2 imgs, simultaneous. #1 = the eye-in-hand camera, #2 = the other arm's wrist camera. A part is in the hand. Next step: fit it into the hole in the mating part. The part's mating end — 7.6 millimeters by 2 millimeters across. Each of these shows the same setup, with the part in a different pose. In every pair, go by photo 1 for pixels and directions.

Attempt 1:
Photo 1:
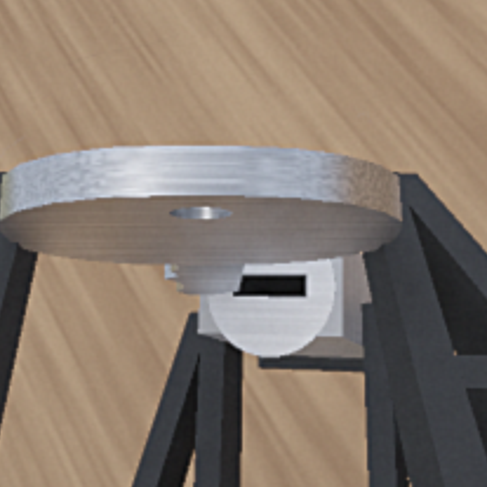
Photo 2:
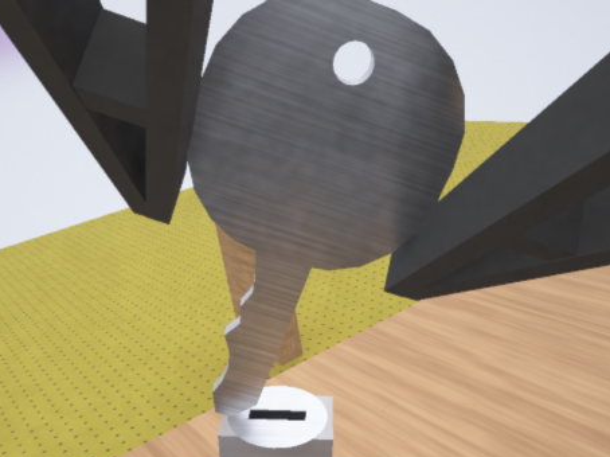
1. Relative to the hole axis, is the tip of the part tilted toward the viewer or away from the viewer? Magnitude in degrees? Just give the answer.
18° away

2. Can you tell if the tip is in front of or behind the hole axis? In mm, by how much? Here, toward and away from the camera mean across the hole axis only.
6.7 mm behind

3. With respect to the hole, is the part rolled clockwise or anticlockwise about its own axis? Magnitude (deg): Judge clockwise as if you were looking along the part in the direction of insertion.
3° anticlockwise

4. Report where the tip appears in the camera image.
(200, 285)

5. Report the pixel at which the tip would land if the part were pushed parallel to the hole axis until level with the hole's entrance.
(202, 286)

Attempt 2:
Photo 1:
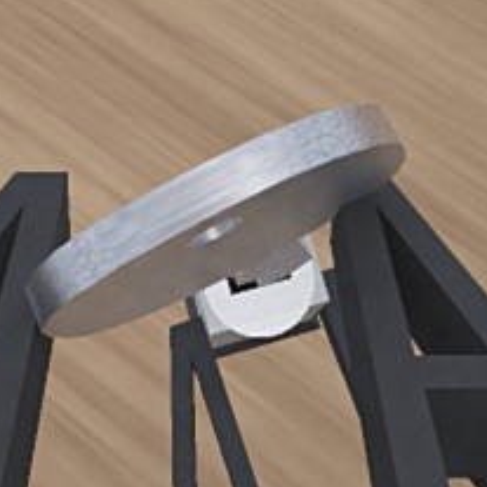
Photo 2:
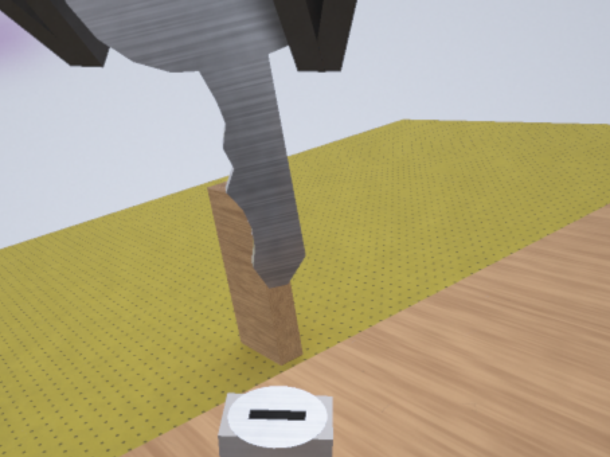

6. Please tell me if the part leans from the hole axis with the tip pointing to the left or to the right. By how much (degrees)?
10° right

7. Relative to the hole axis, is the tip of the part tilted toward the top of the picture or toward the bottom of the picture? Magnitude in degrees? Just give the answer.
3° up

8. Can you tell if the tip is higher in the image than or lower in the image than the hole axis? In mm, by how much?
1.7 mm lower

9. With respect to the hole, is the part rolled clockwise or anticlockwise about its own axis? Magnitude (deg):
11° anticlockwise

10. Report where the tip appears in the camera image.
(278, 269)

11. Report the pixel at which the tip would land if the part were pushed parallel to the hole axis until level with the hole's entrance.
(266, 292)
